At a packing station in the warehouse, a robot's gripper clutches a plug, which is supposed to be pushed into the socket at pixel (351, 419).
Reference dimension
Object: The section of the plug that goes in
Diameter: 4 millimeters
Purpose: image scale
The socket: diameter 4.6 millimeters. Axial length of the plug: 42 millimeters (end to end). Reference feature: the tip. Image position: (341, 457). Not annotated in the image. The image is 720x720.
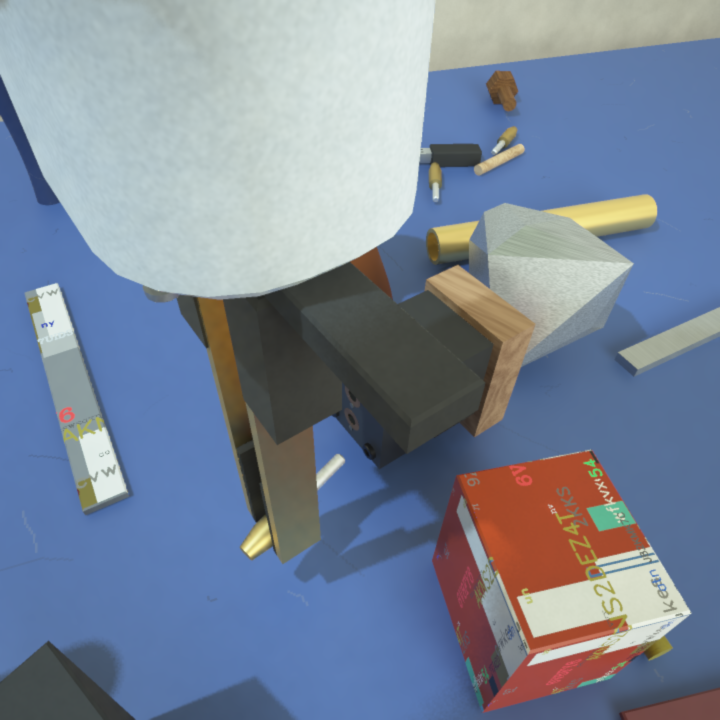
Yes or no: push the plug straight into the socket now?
No. Tilt the plug's rear end 14 deg up in the image and 3 deg away from the camera, pivoting on its tip. Shift the plug 10 mm up in the image and 17 mm away from the camera. Then slide it straight in.
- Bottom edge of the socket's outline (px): (354, 424)
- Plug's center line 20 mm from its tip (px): (298, 500)
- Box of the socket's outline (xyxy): [348, 413, 355, 424]
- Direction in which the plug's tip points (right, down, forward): [0.66, -0.59, 0.47]
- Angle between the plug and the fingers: 94 deg
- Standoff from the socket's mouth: 16 mm
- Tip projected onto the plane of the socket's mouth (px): (381, 434)
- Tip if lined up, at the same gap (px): (314, 439)
